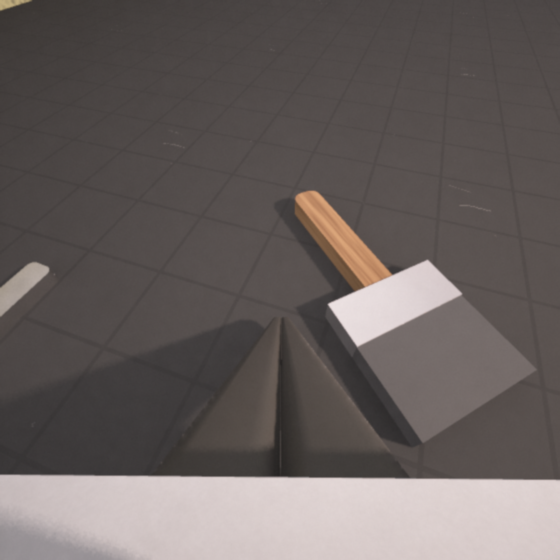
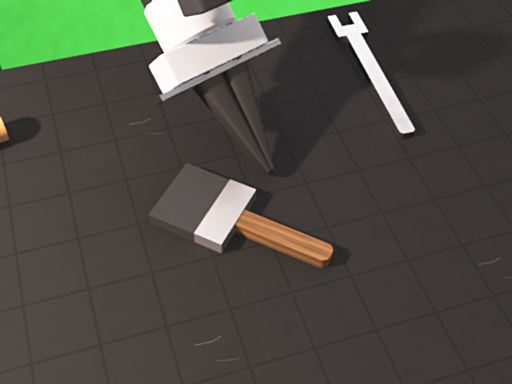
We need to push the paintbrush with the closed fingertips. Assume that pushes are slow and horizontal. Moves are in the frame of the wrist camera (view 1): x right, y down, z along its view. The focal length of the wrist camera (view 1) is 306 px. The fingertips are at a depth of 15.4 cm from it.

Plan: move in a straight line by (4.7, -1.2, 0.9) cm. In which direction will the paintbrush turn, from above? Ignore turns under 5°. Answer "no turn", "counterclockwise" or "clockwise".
no turn
